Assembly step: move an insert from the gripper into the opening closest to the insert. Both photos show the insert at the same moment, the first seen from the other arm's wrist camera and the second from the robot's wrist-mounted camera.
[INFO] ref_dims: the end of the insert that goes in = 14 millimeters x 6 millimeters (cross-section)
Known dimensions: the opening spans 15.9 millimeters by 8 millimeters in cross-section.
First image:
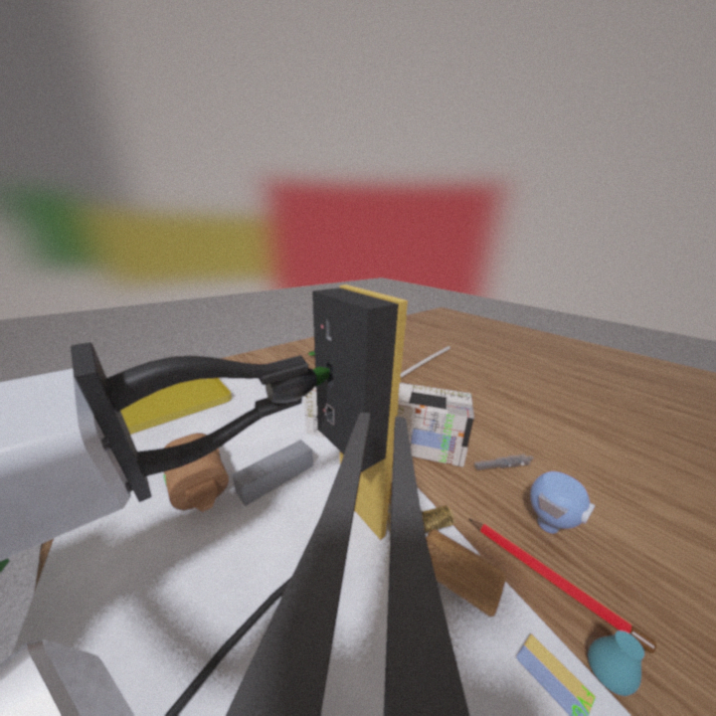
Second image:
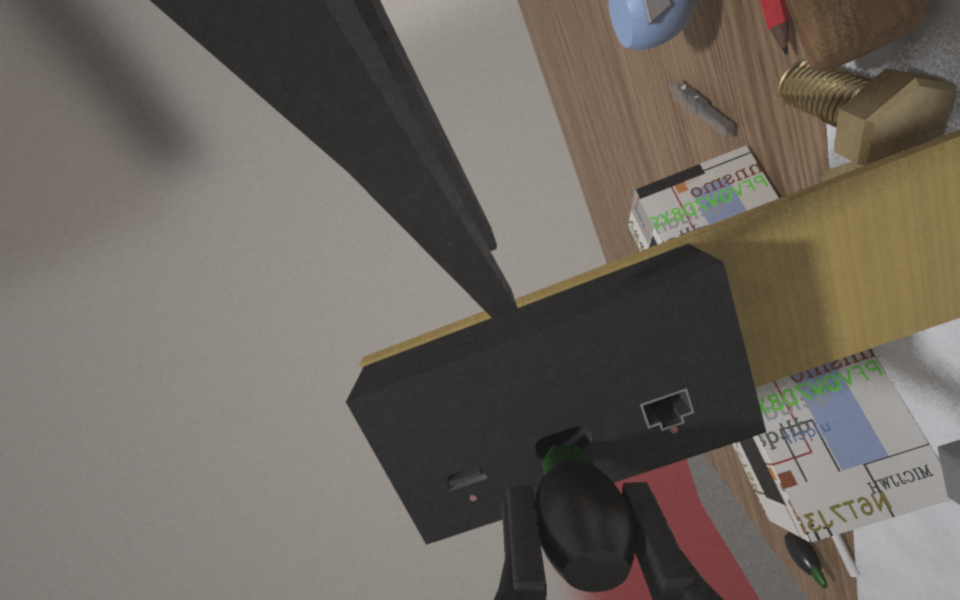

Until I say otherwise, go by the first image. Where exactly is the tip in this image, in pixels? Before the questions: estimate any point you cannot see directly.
[327, 373]
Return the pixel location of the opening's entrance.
[329, 374]
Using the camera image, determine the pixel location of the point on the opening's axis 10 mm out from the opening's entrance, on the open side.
[316, 379]
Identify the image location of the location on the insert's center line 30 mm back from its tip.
[284, 386]
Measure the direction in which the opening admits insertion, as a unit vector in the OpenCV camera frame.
[0.79, -0.23, 0.57]
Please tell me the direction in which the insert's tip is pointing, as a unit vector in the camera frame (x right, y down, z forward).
[0.79, -0.23, 0.57]
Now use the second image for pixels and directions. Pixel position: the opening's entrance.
[563, 444]
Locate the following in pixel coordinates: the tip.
[564, 450]
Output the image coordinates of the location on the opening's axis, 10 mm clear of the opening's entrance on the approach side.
[569, 467]
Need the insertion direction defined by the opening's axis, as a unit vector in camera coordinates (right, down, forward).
[-0.01, -0.31, 0.95]
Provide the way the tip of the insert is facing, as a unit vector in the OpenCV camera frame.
[-0.01, -0.31, 0.95]
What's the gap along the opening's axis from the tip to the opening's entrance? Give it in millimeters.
0 mm
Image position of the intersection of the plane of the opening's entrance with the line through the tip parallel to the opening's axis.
[564, 449]
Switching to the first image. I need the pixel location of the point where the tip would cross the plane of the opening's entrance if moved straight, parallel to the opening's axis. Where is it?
[328, 373]
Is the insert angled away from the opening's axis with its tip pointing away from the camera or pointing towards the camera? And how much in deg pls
0.0°
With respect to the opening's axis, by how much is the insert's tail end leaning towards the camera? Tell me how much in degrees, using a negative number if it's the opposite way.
0.0
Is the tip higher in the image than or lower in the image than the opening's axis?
higher
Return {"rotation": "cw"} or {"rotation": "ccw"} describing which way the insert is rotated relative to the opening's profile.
{"rotation": "cw"}
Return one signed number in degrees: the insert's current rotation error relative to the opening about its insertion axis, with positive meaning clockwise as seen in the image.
20.3
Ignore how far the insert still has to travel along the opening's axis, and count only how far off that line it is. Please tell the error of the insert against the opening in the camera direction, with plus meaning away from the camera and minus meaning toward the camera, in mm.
+1 mm
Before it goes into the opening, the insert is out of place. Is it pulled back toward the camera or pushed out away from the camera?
Pushed out
